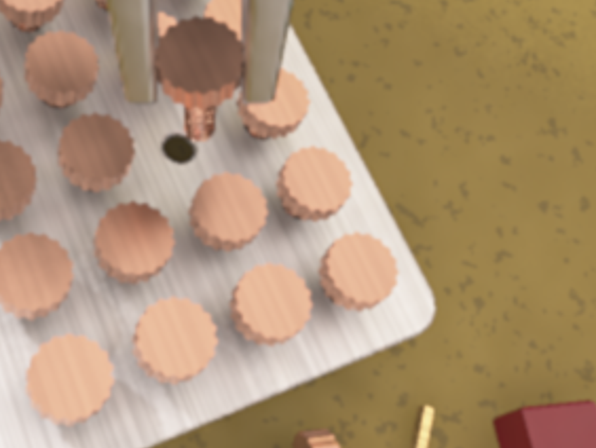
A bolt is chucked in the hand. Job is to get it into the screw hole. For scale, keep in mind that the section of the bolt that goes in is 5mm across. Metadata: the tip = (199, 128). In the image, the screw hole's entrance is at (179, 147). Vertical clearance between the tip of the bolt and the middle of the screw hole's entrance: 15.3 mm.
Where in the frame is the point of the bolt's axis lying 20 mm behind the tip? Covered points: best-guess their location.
(199, 62)

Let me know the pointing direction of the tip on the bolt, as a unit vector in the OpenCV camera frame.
[0.00, 0.38, 0.92]

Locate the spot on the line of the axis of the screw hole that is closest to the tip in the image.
(197, 102)

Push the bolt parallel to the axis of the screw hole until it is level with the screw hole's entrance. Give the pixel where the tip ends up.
(181, 171)

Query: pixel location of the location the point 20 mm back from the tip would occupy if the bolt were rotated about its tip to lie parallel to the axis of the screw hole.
(231, 57)

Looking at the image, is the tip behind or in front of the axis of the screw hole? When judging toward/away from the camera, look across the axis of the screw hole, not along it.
In front

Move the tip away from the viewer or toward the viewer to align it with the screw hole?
Away

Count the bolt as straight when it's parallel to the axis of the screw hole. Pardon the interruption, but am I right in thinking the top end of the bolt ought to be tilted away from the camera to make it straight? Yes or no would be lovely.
Yes

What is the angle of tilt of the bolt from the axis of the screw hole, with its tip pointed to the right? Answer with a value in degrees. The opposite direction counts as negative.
10

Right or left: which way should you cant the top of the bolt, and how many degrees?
Right, 10 degrees
